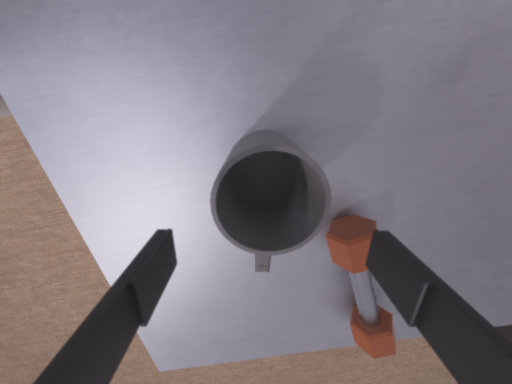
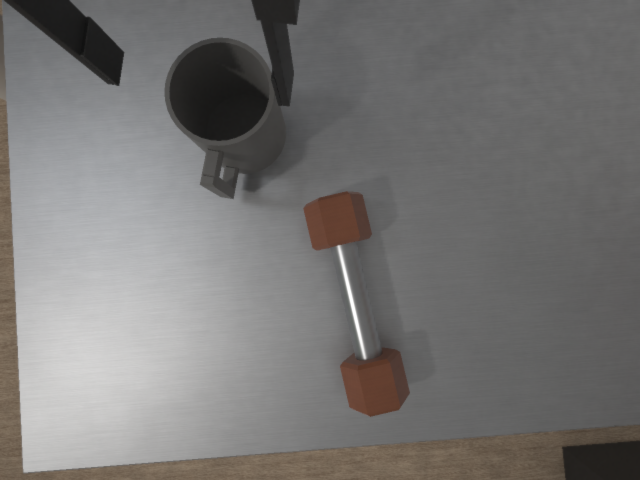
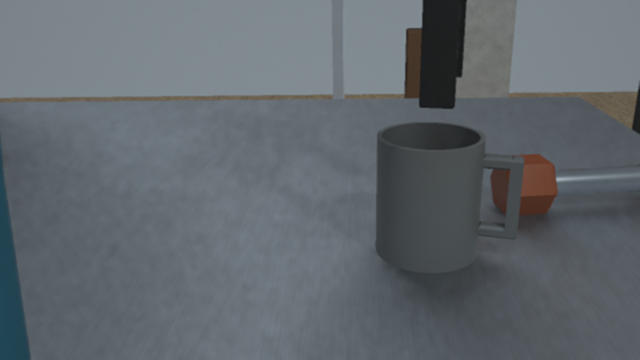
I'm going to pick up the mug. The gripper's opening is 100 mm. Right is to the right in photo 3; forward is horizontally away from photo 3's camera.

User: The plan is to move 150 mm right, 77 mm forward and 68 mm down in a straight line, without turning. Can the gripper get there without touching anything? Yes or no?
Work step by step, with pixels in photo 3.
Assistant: Path of the gripper's tip: (443, 90) to (594, 145)
Height above the table: 127 mm to 59 mm
Nothing is in the way.
Answer: Yes
